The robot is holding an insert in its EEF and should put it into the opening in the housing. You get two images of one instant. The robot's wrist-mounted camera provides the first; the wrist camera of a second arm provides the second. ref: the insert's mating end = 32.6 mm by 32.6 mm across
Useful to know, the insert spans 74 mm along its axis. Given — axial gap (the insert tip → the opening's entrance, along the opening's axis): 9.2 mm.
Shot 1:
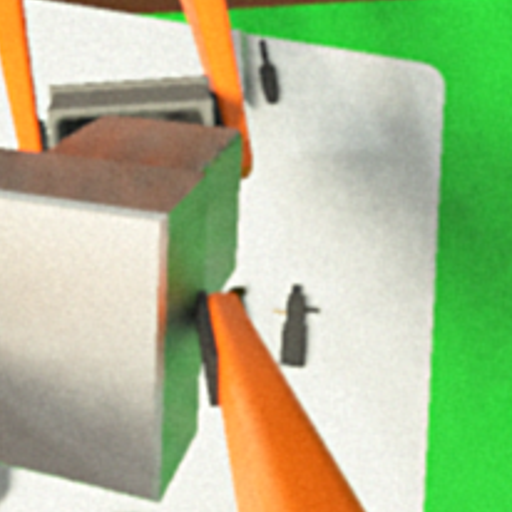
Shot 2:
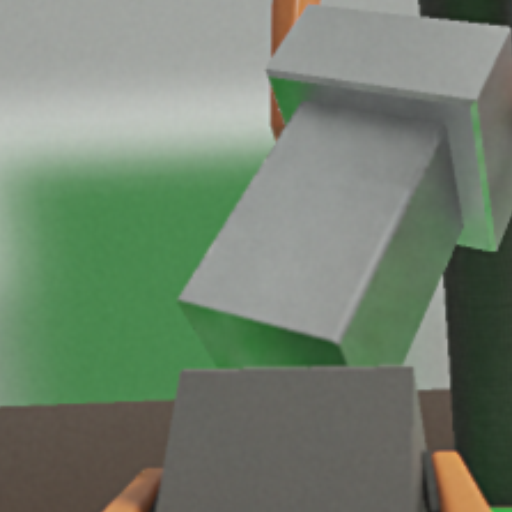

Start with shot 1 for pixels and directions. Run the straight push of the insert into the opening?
No. Tilt the insert's tail end 20° right and 3° up in the image, pivoting on its tip. Twist it 5° counterclockwise, as seen from its tail end. Shift the insert 7.3 mm left and 0.9 mm down in the image. Then slide it straight in.
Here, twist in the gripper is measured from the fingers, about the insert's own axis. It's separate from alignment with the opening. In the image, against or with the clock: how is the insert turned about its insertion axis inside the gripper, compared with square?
with the clock
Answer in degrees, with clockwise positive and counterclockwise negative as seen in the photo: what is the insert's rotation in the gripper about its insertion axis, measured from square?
+3°
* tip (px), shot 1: x=167, y=193
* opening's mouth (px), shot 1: x=134, y=186
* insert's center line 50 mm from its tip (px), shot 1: x=80, y=278
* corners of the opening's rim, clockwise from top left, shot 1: x=56, y=119, x=203, y=110, x=211, y=252, x=67, y=260
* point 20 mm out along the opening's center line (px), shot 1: x=135, y=210
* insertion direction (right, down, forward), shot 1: [0.01, -0.13, 0.99]
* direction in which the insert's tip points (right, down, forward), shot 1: [0.35, -0.18, 0.92]
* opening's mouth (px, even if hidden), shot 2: x=314, y=415
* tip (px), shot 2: x=278, y=368
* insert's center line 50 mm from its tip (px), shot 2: x=382, y=172
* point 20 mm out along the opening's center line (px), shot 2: x=322, y=317
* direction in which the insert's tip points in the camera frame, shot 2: [-0.38, 0.77, -0.52]
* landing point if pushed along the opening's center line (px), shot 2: x=273, y=415
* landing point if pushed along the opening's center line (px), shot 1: x=166, y=182
